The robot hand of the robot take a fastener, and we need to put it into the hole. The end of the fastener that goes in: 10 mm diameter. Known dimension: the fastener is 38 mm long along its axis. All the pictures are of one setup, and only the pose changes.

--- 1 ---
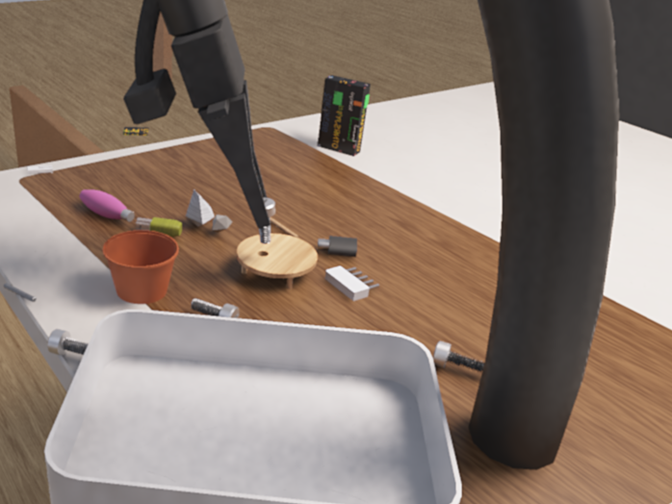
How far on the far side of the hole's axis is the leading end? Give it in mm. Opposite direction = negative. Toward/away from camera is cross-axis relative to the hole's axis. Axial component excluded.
-10.2

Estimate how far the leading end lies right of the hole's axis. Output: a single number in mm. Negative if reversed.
1.1

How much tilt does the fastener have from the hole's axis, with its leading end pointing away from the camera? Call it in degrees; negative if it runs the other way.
3.1

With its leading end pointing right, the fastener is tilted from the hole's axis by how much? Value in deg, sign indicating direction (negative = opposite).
6.3

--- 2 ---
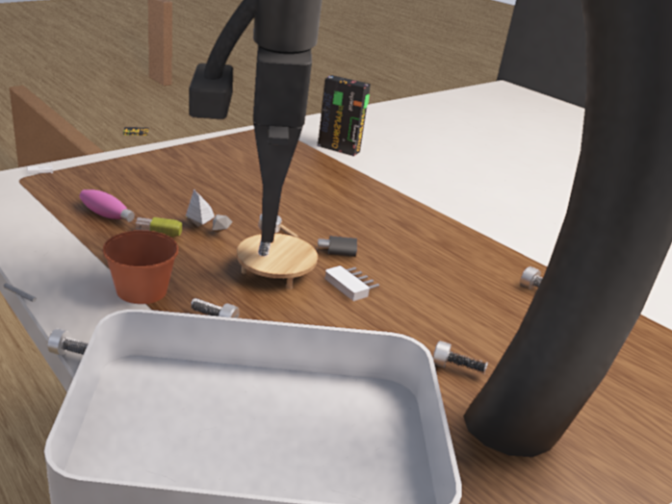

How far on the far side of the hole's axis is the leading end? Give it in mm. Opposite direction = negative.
-3.7

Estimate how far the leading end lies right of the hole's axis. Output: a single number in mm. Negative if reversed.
-0.1

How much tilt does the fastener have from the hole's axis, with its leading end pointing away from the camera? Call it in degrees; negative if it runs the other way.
6.1

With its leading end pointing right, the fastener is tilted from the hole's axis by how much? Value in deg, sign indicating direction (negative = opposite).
-6.3
